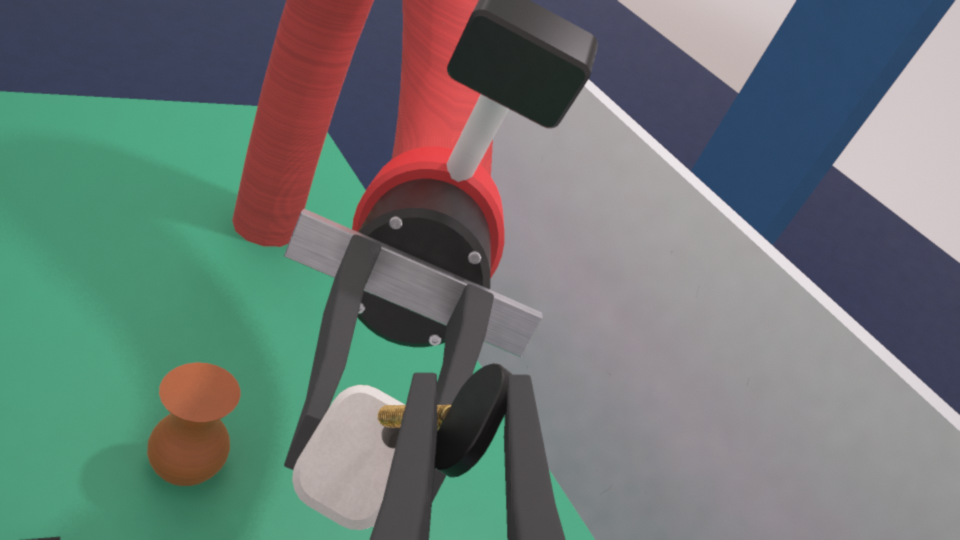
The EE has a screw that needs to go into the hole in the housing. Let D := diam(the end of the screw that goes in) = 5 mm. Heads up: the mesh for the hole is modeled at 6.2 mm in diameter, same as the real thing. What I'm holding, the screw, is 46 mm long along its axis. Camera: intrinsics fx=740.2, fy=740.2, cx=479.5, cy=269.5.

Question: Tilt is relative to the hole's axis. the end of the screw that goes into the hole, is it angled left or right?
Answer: left
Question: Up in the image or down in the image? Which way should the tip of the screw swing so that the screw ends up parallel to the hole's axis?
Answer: Down
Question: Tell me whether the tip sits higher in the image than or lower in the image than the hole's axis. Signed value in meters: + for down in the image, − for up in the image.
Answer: -0.004
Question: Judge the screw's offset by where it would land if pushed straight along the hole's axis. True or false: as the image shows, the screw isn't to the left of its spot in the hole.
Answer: False
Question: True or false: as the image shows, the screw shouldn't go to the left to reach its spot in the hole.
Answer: True
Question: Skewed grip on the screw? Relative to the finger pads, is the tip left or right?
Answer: Left
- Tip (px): (386, 415)
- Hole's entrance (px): (395, 434)
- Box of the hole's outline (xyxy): [381, 421, 408, 448]
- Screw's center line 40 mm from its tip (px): (476, 418)
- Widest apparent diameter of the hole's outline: 28 px
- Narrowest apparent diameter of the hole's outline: 27 px
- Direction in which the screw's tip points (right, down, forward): [-0.51, 0.16, 0.85]
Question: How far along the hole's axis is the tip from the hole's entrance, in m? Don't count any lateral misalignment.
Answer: Hard to tell from nearly end-on: roughly 0.000 to 0.009 m. A side view would help.
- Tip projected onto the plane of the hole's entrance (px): (387, 416)
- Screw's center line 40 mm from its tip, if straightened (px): (367, 389)
